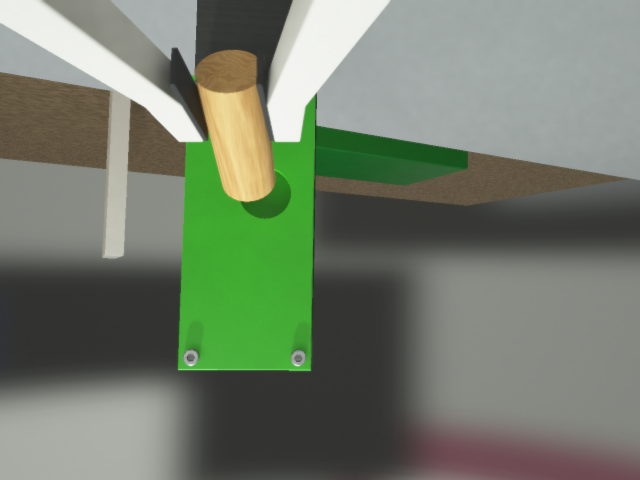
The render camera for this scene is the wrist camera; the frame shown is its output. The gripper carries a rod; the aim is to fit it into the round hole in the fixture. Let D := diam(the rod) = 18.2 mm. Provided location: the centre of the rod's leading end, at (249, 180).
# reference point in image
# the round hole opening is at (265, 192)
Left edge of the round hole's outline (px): (238, 192)
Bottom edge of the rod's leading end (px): (246, 201)
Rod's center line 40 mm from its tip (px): (231, 82)
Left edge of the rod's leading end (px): (222, 181)
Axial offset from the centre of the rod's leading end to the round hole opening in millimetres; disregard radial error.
Hard to tell when looking along the axis: roughly 35 to 56 mm. A look from the side would help.
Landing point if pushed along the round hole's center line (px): (256, 198)
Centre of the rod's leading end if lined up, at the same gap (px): (260, 173)
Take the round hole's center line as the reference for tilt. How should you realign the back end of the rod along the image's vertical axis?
Tilt it down
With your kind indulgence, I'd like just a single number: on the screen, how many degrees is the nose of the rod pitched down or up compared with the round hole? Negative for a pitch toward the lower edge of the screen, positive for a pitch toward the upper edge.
-30°
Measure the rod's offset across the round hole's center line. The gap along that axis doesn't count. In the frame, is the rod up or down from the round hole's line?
It's down from the line in the frame.
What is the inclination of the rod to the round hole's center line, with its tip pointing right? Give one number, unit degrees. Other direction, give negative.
+3
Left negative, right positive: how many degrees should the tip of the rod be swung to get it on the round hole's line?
-3°
